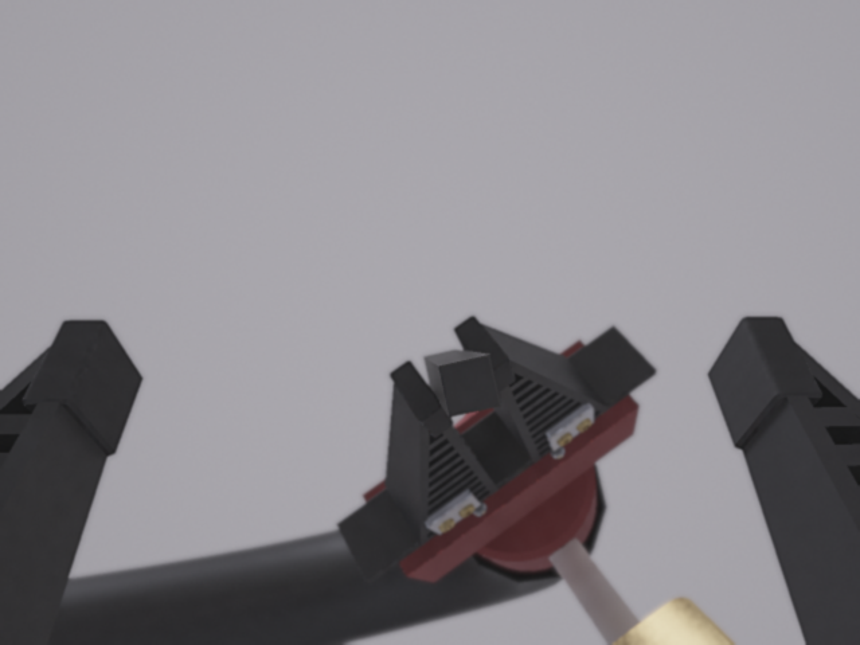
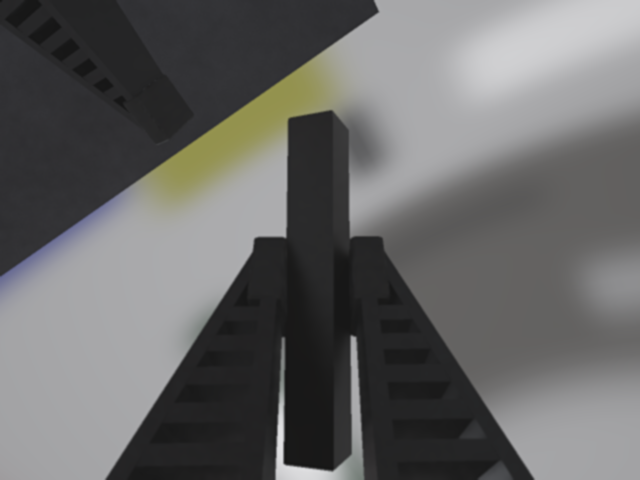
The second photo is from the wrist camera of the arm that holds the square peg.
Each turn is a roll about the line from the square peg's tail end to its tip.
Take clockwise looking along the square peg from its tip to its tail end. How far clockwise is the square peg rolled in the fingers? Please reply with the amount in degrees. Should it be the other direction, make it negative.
23
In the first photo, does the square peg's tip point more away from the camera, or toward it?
Toward
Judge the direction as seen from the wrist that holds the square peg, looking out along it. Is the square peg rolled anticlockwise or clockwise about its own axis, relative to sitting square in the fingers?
Anticlockwise
